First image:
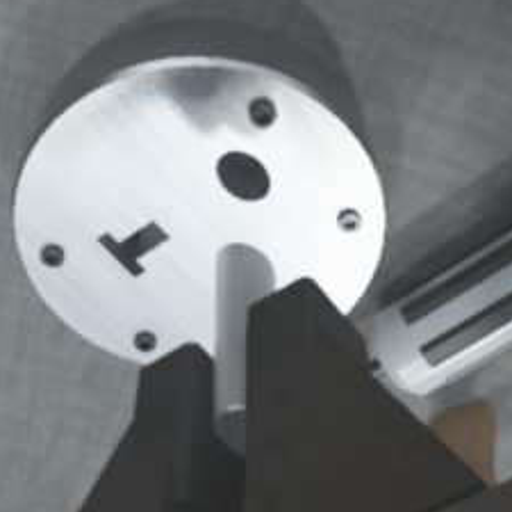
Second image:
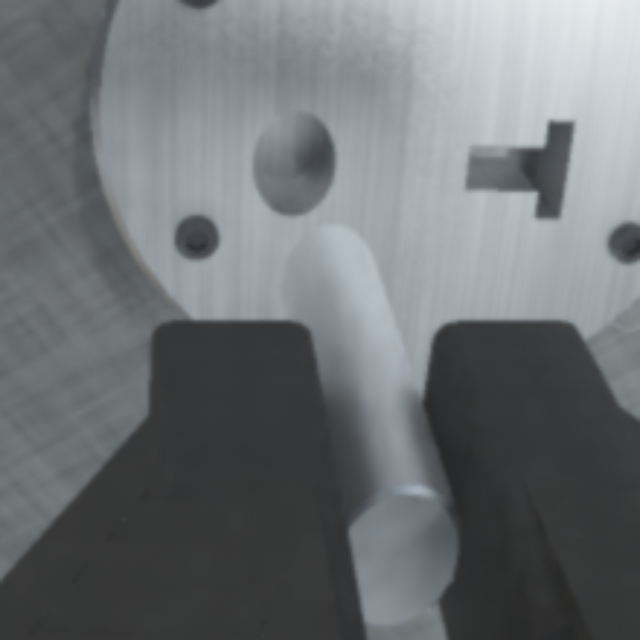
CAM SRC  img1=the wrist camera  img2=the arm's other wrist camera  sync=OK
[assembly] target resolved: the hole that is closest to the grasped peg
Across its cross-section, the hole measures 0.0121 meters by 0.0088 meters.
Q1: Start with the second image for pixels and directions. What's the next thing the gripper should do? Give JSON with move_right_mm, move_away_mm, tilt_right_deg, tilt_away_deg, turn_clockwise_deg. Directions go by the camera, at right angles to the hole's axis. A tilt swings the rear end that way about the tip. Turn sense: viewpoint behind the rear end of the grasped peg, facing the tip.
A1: {"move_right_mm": -0.1, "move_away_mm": -0.2, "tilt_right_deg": 0, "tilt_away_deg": 0, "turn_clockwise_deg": 0}
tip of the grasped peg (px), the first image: [245, 267]
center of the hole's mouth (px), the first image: [243, 176]
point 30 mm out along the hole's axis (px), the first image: [247, 281]
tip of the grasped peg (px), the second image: [327, 283]
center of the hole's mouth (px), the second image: [294, 164]
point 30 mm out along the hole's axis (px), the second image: [331, 301]
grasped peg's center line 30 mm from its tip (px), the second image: [385, 516]
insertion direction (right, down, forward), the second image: [0.00, -0.50, 0.86]
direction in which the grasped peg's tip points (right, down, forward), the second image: [0.00, -0.51, 0.86]
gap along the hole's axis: 27 mm
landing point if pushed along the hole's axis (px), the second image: [296, 165]
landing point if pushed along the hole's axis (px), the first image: [242, 176]
